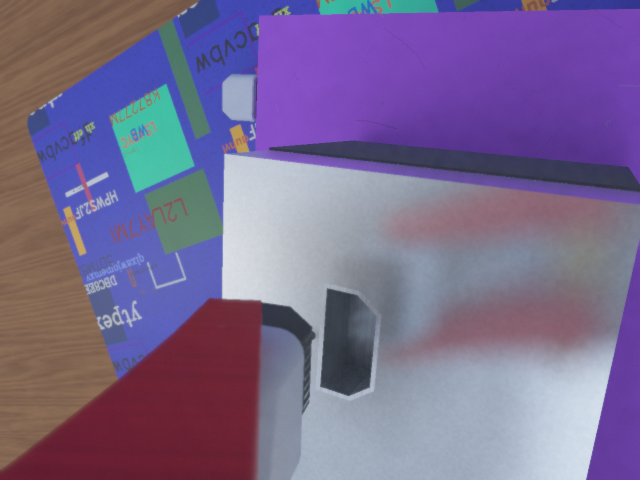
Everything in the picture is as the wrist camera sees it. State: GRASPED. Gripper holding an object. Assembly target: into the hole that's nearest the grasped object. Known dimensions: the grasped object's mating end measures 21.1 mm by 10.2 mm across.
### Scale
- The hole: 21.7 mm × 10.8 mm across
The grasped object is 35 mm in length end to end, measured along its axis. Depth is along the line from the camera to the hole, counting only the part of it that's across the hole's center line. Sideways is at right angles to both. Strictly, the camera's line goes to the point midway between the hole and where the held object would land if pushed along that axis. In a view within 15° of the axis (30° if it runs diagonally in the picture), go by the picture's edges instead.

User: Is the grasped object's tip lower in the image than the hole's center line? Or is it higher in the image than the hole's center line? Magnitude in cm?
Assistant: Higher, 0.55 cm
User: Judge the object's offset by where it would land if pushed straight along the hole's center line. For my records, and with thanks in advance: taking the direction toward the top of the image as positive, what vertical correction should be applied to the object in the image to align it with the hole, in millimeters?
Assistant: -5.5 mm
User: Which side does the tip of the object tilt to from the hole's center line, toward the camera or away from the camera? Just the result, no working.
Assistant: Away
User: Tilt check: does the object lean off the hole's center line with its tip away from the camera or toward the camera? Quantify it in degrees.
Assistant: Away, 7 degrees
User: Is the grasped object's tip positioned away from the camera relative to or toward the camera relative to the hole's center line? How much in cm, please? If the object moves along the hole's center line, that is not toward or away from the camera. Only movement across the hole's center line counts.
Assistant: Away, 0.34 cm
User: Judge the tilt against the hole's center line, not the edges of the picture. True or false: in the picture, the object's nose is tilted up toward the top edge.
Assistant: True
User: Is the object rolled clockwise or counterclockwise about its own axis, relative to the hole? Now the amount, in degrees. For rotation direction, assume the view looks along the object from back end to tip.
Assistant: Counterclockwise, 1 degree
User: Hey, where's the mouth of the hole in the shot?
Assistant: (347, 345)
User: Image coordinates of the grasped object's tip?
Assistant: (284, 359)
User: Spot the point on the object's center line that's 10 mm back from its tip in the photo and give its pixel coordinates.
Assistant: (263, 387)
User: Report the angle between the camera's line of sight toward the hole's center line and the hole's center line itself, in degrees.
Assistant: 34 degrees
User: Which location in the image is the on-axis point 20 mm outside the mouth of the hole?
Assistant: (297, 390)
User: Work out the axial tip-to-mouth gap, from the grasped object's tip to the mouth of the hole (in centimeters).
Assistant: 1.38 cm
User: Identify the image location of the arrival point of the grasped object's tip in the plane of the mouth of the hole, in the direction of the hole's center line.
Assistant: (319, 332)
